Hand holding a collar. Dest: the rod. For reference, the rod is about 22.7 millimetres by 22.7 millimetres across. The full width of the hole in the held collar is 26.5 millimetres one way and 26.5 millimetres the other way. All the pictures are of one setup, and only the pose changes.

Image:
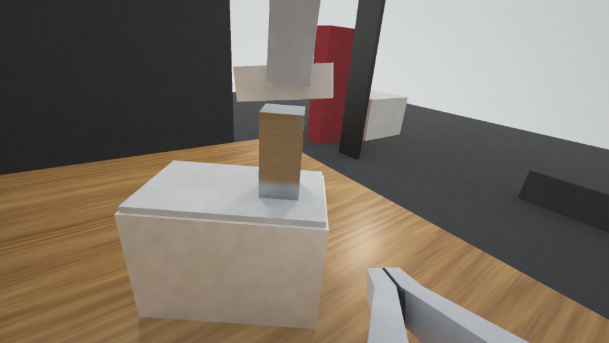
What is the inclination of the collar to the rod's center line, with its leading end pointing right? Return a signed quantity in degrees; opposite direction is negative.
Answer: 6
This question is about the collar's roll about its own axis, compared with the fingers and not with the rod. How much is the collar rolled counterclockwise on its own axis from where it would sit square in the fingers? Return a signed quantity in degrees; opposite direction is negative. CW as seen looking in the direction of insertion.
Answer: 0
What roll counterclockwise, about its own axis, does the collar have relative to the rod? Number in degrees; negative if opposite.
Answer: 1
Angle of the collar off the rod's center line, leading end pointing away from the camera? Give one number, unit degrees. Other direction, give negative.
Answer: -4
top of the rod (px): (283,109)
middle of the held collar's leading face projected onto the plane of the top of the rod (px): (286,112)
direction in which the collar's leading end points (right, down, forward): [0.04, 0.94, 0.35]
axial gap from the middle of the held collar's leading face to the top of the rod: 9 mm

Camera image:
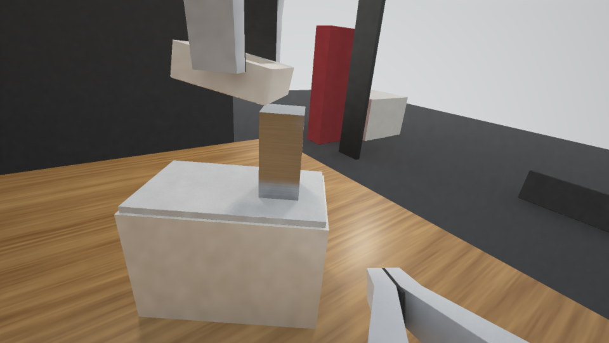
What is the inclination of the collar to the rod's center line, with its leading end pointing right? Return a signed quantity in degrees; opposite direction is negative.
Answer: -10
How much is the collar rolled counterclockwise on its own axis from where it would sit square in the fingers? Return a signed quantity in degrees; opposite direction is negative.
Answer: 0
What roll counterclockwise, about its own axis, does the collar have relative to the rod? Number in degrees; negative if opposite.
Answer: -9
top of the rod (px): (283,109)
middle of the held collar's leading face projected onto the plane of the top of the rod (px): (237,111)
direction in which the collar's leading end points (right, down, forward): [-0.25, 0.88, 0.39]
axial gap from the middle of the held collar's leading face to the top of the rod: 12 mm

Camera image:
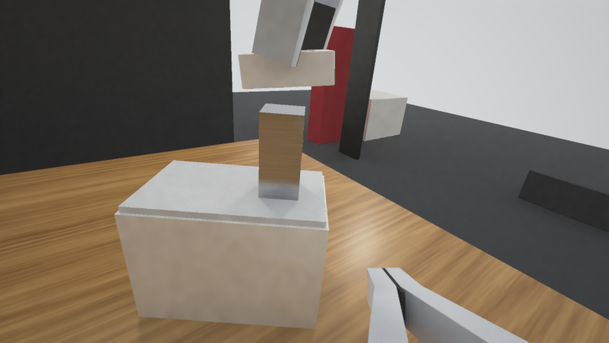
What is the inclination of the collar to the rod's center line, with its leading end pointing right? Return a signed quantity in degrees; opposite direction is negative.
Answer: 6
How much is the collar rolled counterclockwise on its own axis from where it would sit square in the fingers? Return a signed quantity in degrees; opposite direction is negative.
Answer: 16
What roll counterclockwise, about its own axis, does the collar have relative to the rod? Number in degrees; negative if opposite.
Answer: 4
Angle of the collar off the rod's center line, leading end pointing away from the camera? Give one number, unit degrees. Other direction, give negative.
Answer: 0
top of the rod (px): (283,109)
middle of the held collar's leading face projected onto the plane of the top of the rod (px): (287,109)
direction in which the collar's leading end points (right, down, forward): [0.03, 0.91, 0.41]
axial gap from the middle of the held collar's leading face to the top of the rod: 14 mm

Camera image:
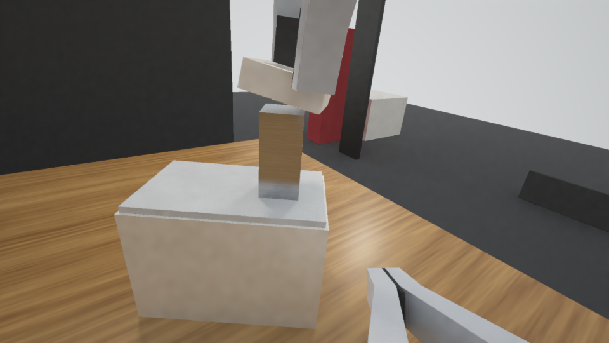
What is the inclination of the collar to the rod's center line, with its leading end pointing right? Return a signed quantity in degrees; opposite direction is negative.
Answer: -12
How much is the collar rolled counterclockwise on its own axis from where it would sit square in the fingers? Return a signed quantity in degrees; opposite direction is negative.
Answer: -26
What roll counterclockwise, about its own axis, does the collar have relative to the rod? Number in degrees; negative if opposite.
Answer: -10
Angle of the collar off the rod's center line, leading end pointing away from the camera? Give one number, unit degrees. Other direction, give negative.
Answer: -1
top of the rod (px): (283,109)
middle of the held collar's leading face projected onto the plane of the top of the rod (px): (286,108)
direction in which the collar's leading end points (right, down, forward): [-0.28, 0.89, 0.36]
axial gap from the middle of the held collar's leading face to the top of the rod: 6 mm

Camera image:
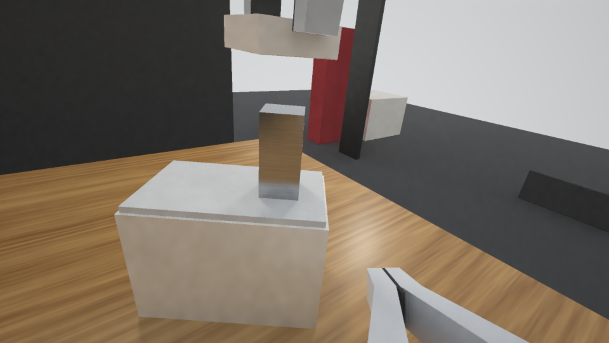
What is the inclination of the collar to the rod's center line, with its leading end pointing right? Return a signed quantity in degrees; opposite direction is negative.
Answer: -1
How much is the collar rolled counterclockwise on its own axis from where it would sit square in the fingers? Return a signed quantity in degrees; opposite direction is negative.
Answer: 0
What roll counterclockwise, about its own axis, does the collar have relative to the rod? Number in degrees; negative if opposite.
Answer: 34
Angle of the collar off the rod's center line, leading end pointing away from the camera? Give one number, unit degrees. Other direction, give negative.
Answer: 1
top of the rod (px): (283,109)
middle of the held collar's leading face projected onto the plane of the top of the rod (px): (277,109)
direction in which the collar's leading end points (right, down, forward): [-0.10, 0.90, 0.42]
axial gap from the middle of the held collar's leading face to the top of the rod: 27 mm

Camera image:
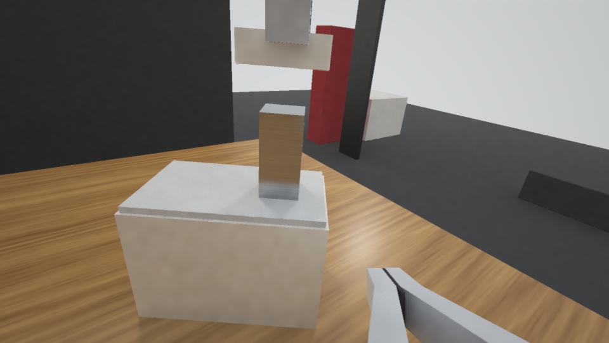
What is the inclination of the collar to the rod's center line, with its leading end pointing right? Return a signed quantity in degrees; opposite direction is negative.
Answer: 0
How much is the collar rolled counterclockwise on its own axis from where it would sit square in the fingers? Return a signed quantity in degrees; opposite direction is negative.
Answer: 0
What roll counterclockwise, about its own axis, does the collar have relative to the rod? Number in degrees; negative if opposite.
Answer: 0
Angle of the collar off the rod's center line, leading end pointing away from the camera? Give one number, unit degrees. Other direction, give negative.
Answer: 0
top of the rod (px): (283,109)
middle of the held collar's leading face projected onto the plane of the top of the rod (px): (283,109)
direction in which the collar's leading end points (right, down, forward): [-0.07, 0.91, 0.41]
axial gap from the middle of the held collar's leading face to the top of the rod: 22 mm

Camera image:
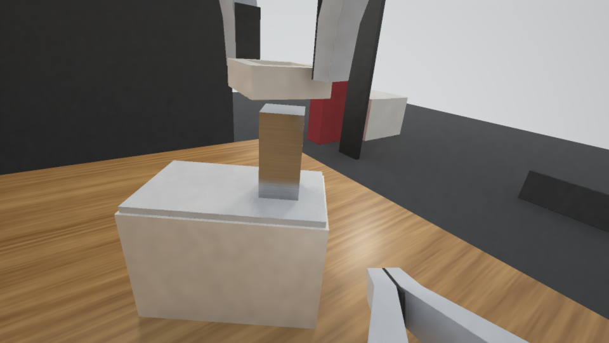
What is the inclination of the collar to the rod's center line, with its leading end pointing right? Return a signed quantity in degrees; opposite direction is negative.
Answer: 0
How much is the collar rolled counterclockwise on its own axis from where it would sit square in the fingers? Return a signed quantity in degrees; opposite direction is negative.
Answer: -23
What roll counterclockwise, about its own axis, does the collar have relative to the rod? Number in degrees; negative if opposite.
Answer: 29
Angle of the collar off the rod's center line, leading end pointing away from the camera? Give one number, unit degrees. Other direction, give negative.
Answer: 0
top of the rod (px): (283,109)
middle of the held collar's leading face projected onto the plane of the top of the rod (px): (276,108)
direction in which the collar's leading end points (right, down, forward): [-0.07, 0.91, 0.41]
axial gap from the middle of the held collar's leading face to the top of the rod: 9 mm

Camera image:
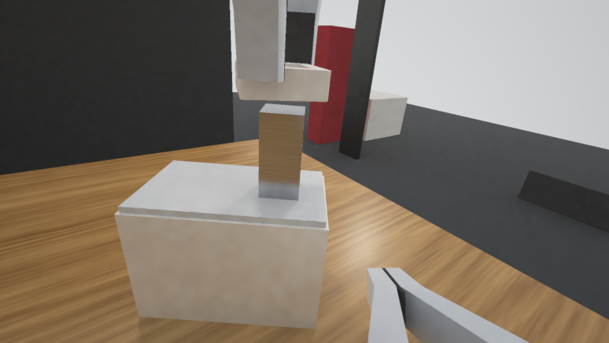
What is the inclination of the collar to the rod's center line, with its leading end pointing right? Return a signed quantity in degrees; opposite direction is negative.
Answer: 0
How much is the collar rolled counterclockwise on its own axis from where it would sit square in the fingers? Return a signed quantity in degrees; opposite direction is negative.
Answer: 28
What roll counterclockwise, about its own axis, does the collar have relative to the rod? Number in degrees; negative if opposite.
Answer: 17
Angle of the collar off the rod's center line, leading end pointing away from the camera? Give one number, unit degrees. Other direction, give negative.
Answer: 0
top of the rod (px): (283,109)
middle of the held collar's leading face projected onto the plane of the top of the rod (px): (277,108)
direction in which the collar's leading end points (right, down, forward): [-0.07, 0.91, 0.41]
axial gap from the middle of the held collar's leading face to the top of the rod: 8 mm
